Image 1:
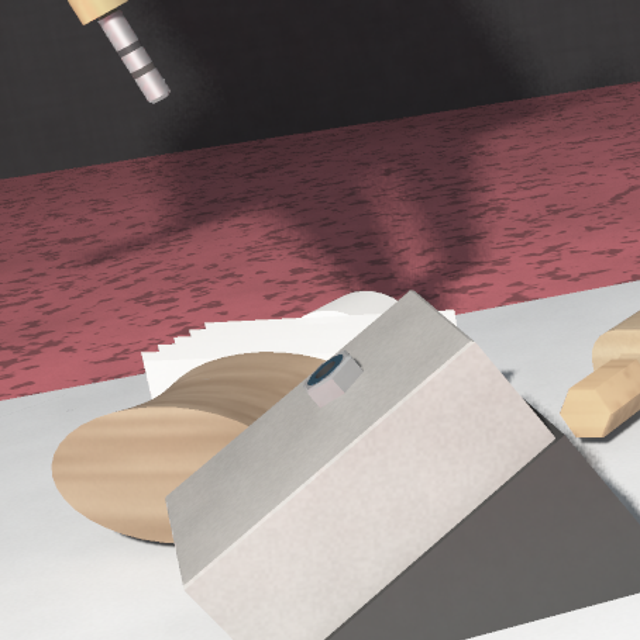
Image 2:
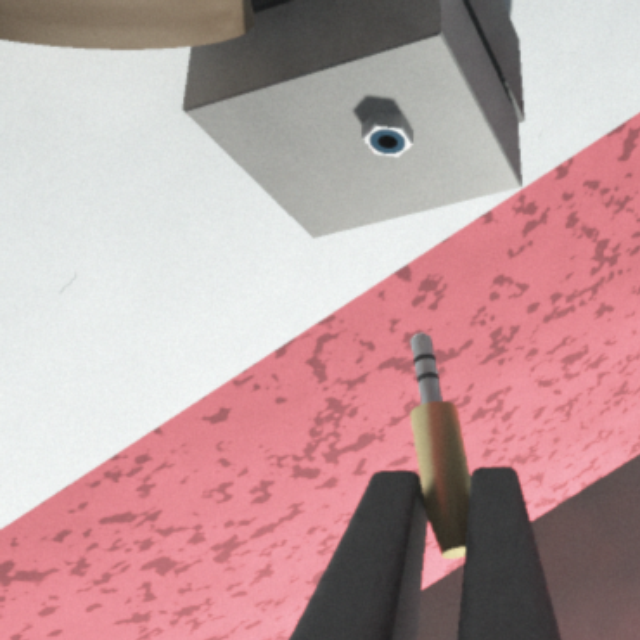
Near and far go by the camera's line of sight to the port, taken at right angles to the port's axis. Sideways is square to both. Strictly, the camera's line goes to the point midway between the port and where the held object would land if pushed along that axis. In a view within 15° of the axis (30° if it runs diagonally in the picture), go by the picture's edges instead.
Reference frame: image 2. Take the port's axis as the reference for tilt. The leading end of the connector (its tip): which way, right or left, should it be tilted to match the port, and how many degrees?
Right, 8°

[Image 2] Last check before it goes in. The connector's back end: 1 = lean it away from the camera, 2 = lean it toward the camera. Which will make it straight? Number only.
1

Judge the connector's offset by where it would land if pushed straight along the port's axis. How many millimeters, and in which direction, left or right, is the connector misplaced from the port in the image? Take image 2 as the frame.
5.9 mm, right

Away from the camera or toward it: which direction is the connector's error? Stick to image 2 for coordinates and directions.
Toward the camera.

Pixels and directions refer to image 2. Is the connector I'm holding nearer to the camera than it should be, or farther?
It's nearer than it should be.
